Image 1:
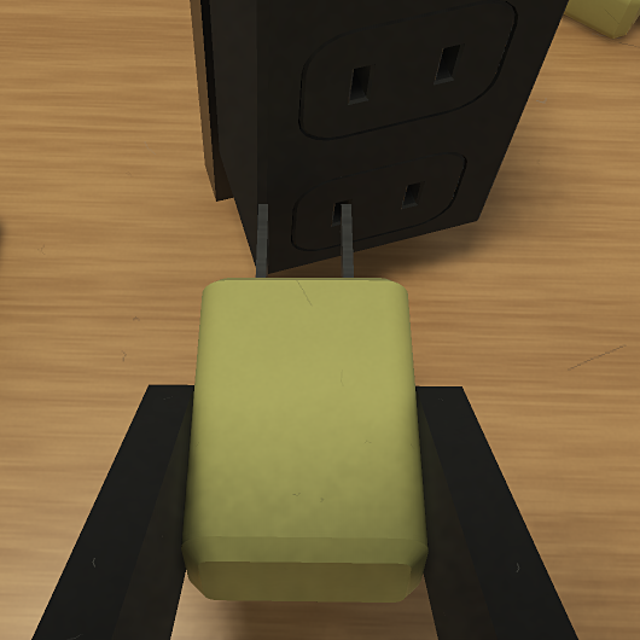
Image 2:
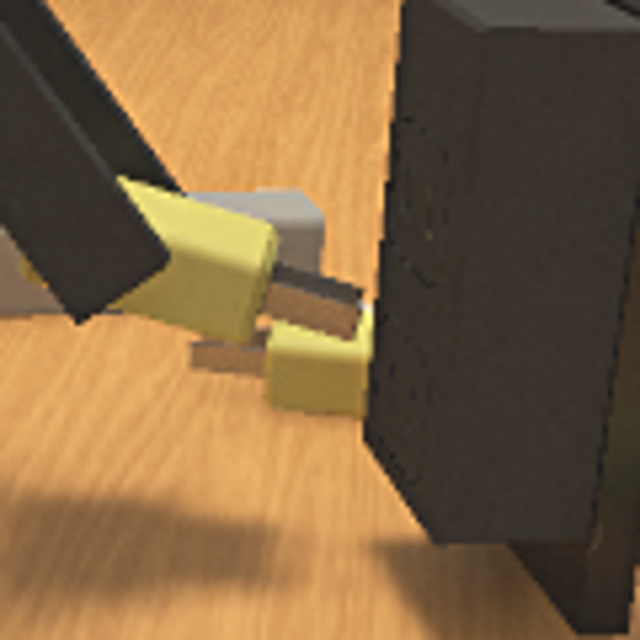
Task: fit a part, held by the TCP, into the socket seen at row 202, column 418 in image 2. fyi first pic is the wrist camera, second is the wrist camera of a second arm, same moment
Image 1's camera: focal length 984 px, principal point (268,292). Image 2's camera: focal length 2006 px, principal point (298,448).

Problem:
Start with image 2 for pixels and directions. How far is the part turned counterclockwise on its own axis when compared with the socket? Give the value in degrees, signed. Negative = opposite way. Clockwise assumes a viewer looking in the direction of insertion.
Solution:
0
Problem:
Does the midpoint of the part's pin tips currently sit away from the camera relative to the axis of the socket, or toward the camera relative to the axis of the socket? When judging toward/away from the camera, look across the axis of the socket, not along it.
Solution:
away
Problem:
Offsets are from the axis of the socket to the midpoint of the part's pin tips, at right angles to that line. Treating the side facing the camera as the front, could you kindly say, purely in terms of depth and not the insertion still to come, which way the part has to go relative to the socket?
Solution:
Toward the front
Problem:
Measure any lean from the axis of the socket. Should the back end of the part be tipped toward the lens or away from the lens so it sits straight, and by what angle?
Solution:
Toward the lens, 13°
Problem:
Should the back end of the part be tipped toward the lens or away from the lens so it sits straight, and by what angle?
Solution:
Toward the lens, 13°
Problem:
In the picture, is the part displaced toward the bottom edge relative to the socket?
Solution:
Yes
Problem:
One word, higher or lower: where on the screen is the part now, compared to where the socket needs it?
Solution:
lower
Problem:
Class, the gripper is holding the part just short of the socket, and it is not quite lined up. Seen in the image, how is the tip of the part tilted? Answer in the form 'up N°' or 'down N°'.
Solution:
down 17°
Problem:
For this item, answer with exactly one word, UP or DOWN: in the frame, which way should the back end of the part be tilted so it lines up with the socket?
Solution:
DOWN
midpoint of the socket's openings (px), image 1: (405,74)
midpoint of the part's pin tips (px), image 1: (304,216)
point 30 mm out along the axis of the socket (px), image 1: (485,263)
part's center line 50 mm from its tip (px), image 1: (304,513)
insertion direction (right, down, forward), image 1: [-0.28, -0.87, 0.40]
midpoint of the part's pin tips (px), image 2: (358,315)
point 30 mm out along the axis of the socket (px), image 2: (242,202)
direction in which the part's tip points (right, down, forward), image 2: [0.96, 0.29, 0.05]
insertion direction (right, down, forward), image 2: [0.97, -0.03, 0.25]
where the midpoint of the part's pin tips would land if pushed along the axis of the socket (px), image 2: (381,314)
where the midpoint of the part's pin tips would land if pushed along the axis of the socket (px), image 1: (297,193)
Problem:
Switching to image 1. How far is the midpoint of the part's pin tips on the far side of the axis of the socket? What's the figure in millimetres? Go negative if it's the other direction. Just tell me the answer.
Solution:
20.1
